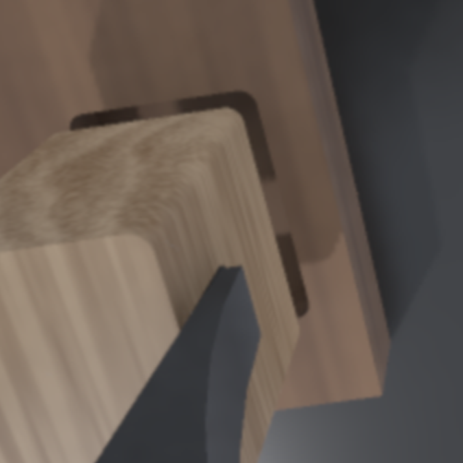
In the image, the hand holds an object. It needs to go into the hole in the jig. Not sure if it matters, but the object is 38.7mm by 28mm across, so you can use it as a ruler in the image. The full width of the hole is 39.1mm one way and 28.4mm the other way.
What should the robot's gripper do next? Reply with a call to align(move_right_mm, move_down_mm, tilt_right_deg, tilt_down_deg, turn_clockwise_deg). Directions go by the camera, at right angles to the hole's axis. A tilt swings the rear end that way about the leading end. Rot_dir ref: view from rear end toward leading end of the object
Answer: align(0.0, 0.2, 0, 0, 0)
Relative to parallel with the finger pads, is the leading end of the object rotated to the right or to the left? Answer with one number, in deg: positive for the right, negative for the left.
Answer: 0
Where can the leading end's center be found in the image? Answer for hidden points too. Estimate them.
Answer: (179, 243)
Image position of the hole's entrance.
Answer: (194, 221)
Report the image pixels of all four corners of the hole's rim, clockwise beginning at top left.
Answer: (64, 116), (253, 88), (312, 316), (142, 340)
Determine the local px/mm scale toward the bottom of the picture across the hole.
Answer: 5.9
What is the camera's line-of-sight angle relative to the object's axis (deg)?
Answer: 31°
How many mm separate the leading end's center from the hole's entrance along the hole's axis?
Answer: 8.3 mm
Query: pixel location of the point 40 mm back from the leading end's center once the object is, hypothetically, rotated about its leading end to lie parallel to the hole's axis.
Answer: (74, 403)
